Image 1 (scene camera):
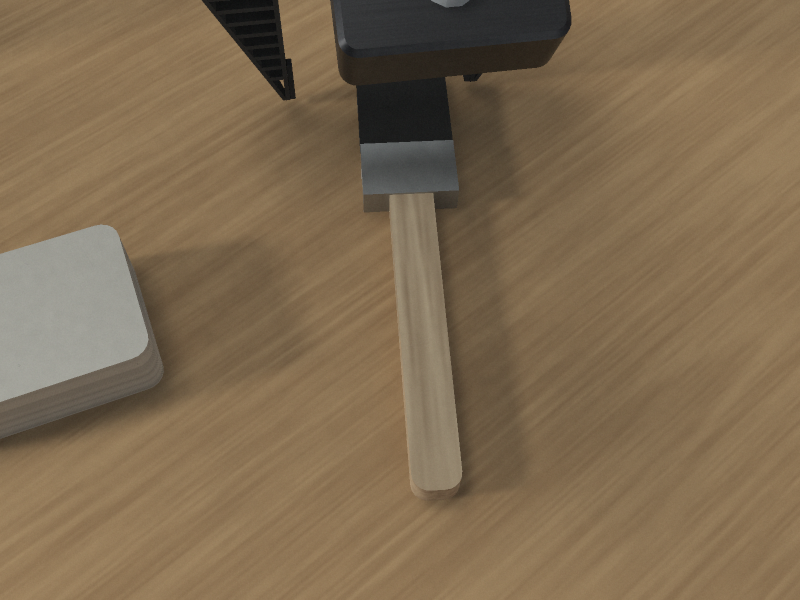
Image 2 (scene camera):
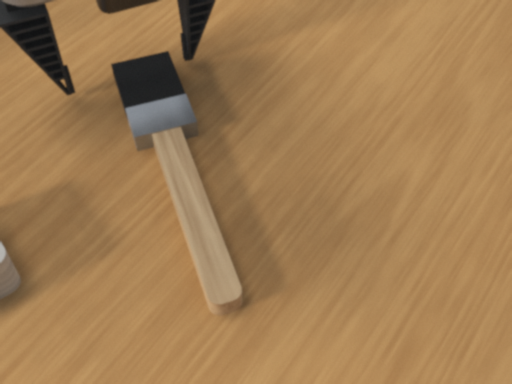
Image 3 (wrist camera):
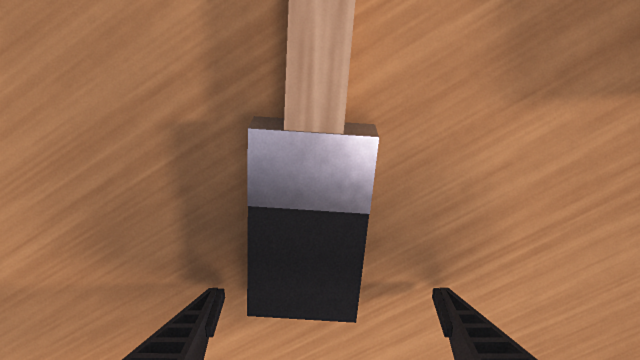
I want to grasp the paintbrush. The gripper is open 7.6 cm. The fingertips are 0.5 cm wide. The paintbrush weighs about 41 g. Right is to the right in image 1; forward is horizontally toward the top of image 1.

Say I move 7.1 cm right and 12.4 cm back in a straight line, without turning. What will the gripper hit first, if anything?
The paintbrush
